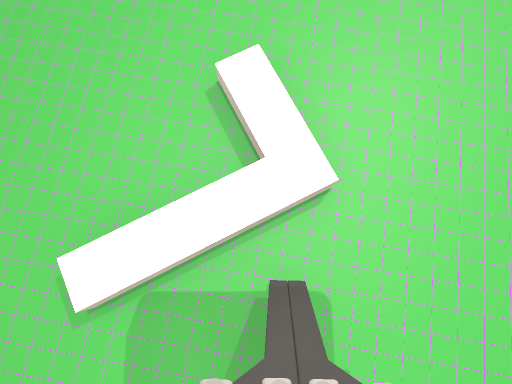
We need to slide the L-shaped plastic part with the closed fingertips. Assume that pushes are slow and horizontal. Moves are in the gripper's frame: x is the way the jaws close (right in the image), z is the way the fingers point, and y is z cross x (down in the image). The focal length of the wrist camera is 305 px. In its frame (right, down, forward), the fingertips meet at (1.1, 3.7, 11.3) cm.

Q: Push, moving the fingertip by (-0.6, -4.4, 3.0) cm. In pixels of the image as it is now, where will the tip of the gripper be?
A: (270, 155)

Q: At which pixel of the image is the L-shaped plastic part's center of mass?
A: (222, 183)

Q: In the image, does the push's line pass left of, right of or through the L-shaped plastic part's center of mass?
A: Right of it

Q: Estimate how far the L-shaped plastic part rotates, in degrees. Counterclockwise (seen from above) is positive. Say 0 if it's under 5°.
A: 23

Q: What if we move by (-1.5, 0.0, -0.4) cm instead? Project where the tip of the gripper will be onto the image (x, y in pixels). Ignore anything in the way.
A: (246, 300)

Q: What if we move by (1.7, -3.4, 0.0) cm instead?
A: (344, 211)
